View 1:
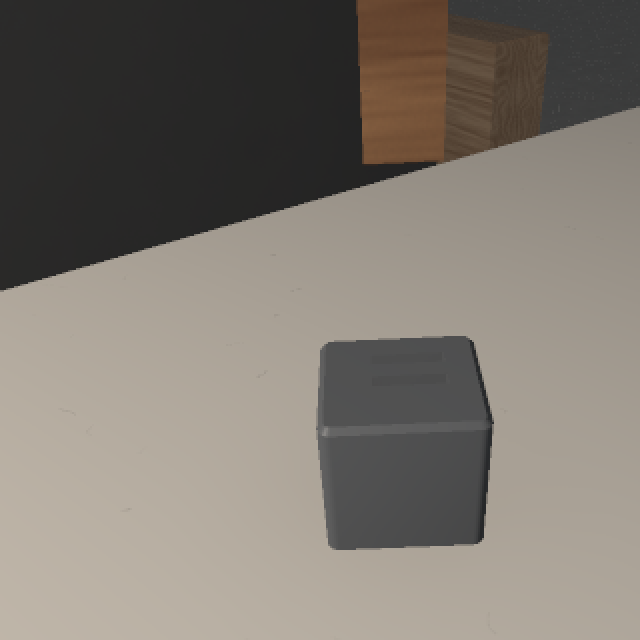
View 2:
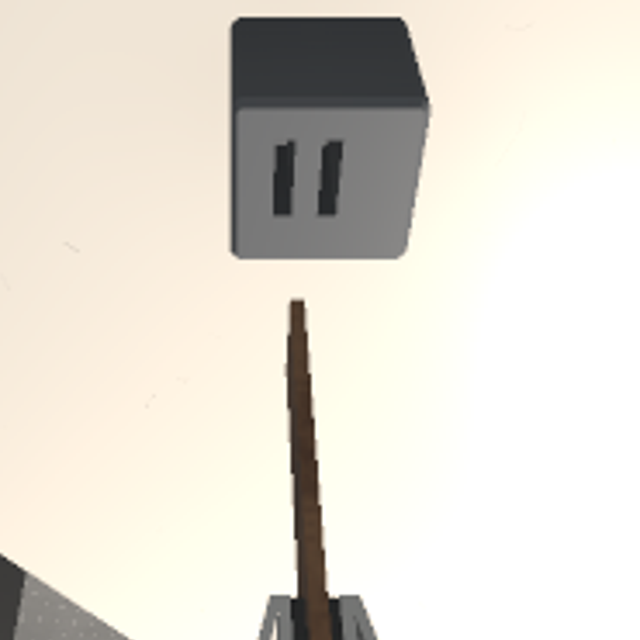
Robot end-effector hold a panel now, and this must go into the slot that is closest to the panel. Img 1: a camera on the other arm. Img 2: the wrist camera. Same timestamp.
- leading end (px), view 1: (403, 161)
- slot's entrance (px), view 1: (407, 358)
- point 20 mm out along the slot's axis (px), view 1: (407, 276)
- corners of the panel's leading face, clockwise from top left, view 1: (363, 161), (442, 157), (443, 161), (363, 165)
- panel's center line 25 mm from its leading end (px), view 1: (402, 9)
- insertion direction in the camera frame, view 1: [0.04, 0.76, 0.65]
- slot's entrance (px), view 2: (283, 179)
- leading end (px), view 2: (294, 335)
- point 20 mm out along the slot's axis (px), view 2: (287, 242)
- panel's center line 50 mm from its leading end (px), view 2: (312, 607)
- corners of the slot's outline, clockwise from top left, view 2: (275, 140), (295, 140), (291, 216), (272, 216)
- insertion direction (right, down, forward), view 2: [0.00, -0.74, 0.67]
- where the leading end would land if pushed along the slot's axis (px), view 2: (284, 182)
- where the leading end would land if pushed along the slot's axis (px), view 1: (404, 359)
